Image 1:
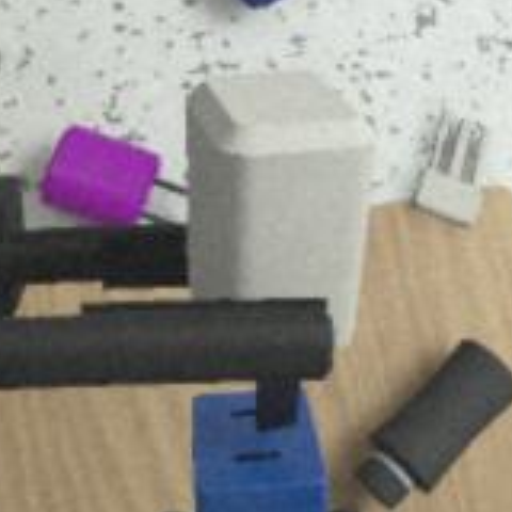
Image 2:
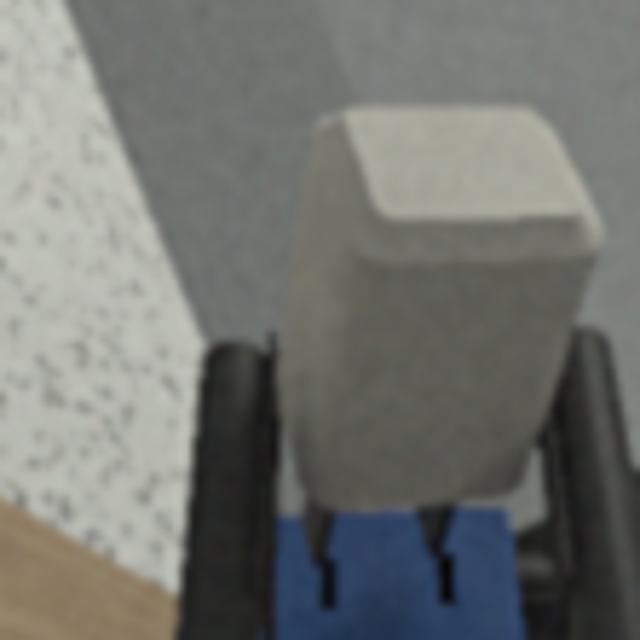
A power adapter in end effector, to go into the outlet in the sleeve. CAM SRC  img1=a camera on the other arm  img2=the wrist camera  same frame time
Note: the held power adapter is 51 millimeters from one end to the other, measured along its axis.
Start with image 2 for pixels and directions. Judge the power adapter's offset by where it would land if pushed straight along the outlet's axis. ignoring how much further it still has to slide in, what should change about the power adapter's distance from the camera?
make it closer
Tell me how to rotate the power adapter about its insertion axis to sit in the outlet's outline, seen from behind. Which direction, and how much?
Clockwise, 12 degrees
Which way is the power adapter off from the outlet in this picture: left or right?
left
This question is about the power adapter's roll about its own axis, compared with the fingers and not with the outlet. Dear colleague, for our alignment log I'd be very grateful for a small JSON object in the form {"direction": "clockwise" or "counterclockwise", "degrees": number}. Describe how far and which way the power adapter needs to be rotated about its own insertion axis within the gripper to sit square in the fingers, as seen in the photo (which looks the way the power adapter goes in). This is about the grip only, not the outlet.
{"direction": "clockwise", "degrees": 12}
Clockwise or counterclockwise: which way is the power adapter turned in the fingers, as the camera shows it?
counterclockwise
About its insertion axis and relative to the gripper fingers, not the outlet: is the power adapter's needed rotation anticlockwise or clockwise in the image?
clockwise
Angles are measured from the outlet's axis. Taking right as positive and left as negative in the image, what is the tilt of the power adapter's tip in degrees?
-11°
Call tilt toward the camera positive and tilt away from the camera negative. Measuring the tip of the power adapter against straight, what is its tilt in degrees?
+2°
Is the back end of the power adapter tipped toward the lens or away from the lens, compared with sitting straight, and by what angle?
Away from the lens, 2°
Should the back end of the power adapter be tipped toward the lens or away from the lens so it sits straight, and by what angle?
Toward the lens, 2°
